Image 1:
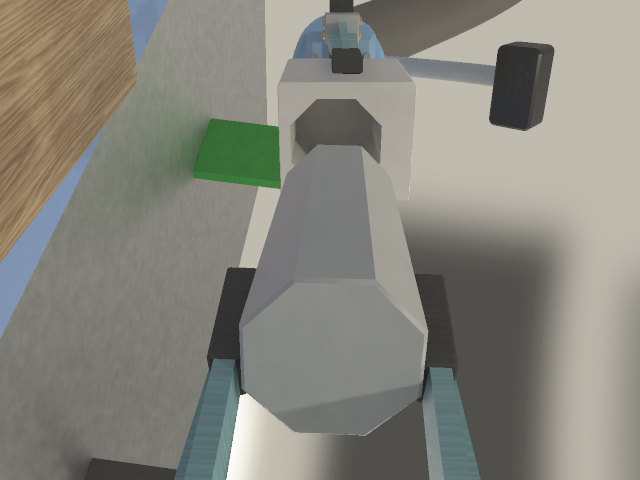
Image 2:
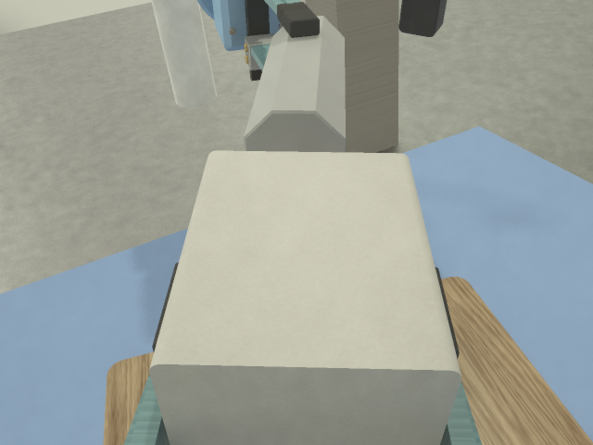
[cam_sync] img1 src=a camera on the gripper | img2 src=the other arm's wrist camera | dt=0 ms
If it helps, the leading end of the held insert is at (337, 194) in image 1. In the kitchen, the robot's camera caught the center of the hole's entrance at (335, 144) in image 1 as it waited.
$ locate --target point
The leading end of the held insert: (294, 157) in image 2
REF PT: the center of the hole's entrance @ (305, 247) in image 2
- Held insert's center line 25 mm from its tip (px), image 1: (336, 218)
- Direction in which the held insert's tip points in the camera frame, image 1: [0.04, -0.39, 0.92]
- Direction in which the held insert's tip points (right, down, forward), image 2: [-0.07, 0.61, -0.79]
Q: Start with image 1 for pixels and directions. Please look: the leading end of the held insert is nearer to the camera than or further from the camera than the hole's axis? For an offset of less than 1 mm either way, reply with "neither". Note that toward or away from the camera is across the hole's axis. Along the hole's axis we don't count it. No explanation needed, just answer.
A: Further
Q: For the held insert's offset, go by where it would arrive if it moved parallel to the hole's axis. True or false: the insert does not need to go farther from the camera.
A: True
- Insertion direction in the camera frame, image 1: [0.01, -0.43, 0.91]
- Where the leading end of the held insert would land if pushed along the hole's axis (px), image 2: (290, 246)
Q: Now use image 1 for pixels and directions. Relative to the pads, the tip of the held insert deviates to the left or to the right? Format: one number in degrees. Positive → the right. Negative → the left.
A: 0
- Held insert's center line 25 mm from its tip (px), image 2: (298, 125)
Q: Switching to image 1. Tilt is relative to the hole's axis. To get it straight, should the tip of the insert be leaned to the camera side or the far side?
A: Lean it 2° to the camera side.
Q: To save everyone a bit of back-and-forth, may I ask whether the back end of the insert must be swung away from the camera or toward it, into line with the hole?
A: Away
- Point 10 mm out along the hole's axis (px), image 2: (306, 225)
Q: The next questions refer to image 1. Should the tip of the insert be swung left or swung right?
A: It should be swung left.
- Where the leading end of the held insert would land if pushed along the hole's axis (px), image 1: (335, 154)
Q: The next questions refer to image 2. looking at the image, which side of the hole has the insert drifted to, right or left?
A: left
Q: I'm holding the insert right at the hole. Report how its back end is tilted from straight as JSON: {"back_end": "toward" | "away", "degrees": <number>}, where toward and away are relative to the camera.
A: {"back_end": "away", "degrees": 2}
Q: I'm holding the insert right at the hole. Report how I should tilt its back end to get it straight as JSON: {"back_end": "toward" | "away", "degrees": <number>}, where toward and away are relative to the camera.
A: {"back_end": "toward", "degrees": 2}
